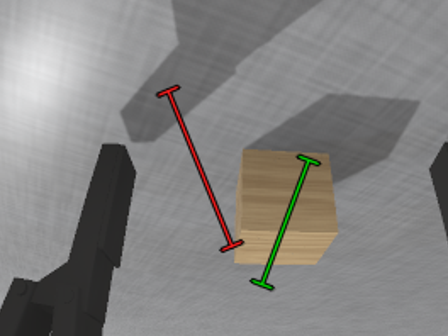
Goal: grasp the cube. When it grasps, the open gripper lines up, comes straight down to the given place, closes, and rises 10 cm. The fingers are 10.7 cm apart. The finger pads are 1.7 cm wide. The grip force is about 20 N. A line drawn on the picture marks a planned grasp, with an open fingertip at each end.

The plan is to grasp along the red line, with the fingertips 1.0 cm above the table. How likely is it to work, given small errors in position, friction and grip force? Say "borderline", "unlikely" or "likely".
unlikely
